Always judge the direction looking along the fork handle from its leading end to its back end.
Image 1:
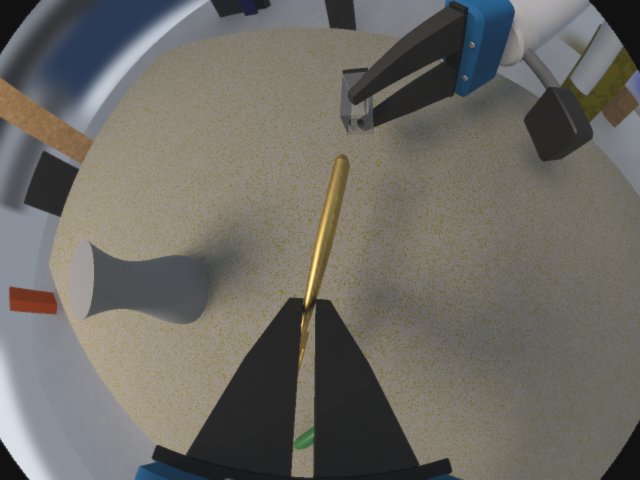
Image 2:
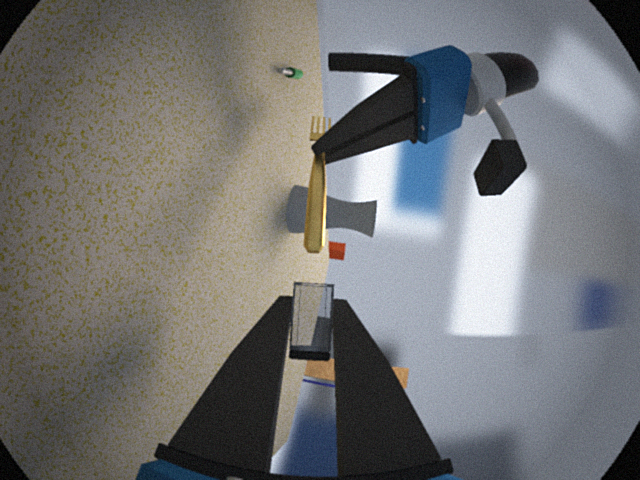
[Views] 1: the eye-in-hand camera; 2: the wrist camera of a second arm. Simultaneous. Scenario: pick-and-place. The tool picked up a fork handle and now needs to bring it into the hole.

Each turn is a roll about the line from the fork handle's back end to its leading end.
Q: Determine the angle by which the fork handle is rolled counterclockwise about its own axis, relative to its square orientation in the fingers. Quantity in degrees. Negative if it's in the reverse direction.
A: -24
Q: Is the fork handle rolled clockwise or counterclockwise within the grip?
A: Clockwise
